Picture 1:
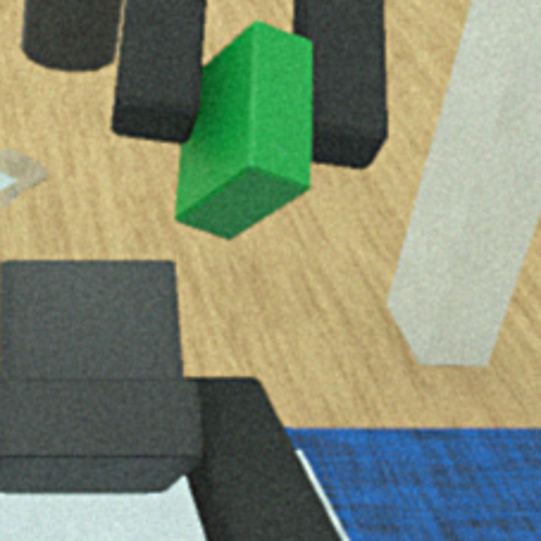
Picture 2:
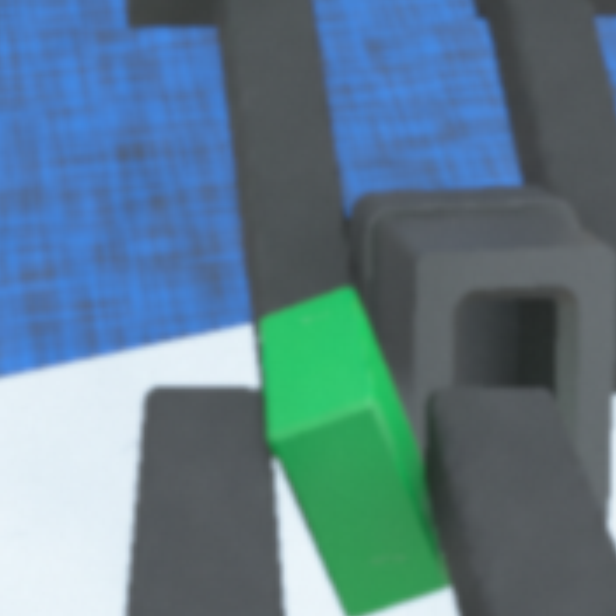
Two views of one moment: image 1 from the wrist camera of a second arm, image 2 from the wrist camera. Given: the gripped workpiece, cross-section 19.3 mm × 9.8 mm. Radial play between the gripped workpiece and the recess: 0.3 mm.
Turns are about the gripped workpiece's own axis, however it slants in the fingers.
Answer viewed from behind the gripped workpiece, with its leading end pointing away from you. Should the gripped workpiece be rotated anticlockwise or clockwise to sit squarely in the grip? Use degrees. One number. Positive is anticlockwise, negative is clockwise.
-22

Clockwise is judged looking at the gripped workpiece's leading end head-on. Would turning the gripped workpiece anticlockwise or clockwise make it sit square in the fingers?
anticlockwise

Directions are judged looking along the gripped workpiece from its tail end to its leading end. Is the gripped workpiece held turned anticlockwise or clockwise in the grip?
anticlockwise
